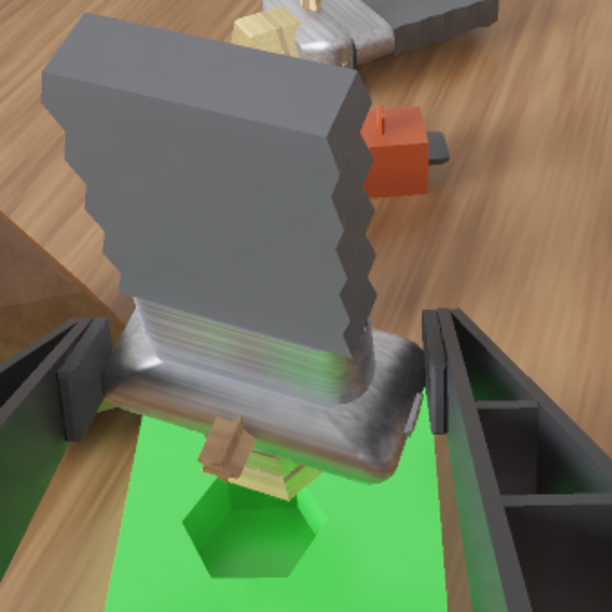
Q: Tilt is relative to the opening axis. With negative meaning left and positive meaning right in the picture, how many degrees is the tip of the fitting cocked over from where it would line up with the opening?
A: 2.6°

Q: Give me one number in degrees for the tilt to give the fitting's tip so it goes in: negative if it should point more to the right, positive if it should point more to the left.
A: +2.6°

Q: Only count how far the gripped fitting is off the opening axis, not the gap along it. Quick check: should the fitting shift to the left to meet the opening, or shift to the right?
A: It should shift to the left.

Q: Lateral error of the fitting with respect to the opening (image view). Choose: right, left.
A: Right

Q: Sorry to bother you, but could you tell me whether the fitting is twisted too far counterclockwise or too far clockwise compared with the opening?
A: Clockwise

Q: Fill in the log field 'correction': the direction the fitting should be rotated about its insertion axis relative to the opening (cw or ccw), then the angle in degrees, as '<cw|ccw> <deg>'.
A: ccw 19.5

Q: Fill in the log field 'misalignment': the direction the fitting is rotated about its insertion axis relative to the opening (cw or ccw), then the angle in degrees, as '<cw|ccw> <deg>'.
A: cw 19.5

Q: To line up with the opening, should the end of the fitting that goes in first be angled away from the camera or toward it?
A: toward

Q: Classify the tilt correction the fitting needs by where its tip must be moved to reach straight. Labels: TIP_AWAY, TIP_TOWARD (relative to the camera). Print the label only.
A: TIP_TOWARD

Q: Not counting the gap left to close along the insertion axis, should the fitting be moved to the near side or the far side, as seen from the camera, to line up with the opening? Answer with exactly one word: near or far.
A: near
